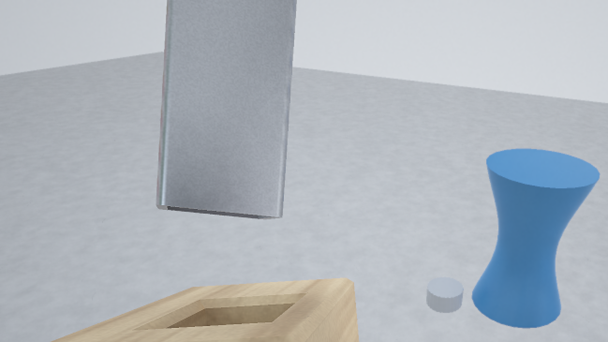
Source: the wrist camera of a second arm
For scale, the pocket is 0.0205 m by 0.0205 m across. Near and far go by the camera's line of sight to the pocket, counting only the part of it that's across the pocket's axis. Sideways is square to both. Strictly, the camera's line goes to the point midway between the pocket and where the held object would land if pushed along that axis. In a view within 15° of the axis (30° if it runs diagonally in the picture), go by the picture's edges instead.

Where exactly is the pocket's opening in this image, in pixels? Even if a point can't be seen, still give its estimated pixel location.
x=231, y=309
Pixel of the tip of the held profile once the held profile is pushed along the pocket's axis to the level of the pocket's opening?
x=231, y=309
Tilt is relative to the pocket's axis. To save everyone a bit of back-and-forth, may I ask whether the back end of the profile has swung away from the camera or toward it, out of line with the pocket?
Away
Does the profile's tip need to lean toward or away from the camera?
It needs to lean away from the camera.
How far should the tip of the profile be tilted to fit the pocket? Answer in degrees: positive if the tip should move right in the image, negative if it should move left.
+10°
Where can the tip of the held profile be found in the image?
x=218, y=213
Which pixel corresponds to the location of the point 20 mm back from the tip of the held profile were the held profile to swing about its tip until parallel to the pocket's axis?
x=204, y=102
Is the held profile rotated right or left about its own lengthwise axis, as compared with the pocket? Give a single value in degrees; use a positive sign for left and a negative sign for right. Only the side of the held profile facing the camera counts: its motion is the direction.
-29
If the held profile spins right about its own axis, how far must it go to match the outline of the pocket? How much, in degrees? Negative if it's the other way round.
-29
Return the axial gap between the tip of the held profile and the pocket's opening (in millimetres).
18.6
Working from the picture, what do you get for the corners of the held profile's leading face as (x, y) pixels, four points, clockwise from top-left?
x=155, y=204, x=284, y=217, x=264, y=219, x=158, y=209
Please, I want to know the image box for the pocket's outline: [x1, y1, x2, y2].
[147, 295, 297, 327]
